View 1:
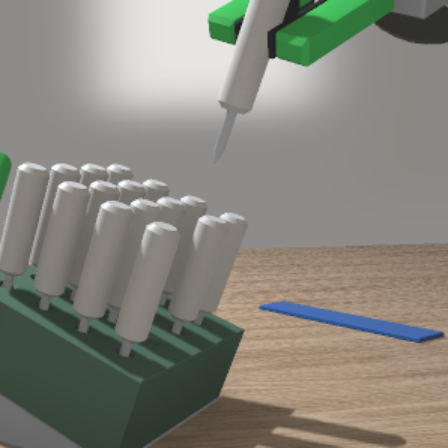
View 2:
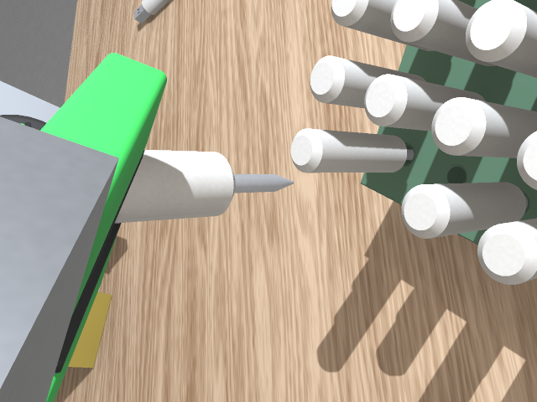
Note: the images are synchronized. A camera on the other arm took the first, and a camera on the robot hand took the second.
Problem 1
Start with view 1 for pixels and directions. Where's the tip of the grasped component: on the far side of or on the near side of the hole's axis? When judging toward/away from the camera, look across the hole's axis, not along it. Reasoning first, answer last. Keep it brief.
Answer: View 1: leading end at (214, 164), hole at (152, 340)
View 2: leading end at (293, 182), hole at (455, 176)
Let g be the gap along the axis, d the offset away from view 1's camera, and s the offset to the right in view 1
s ≈ 0.9 mm
In view 1 it looks 66.8 mm out along the axis: 0.92 g + 0.4 d = 66.8
In view 2 it looks 33.3 mm out along the axis: 0.47 g - 0.88 d - 0.02 s = 33.3
Solving: g = 72.3 mm, d = 0.7 mm
Answer: Far side

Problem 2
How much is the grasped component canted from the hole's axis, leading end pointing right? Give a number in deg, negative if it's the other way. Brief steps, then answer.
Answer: Leading end at (214, 164)
50 mm back along its center line: (264, 17)
If it were straight, that would be at (263, 17)
The difference has a component of 0.1 px right
At about 3.04 px/mm, that's 0.1 / 3.04 = 0.0 mm
Its back end leans asin(0.0 / 50) = 0° that way
Answer: 0
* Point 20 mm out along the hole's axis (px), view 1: (167, 295)
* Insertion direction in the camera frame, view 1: [-0.29, 0.88, 0.37]
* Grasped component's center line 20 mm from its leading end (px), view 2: (219, 184)
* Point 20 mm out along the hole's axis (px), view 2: (420, 177)
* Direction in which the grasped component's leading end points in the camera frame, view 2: [0.75, -0.04, 0.66]
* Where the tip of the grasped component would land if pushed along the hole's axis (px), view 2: (458, 179)
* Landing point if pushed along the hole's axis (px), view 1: (154, 339)
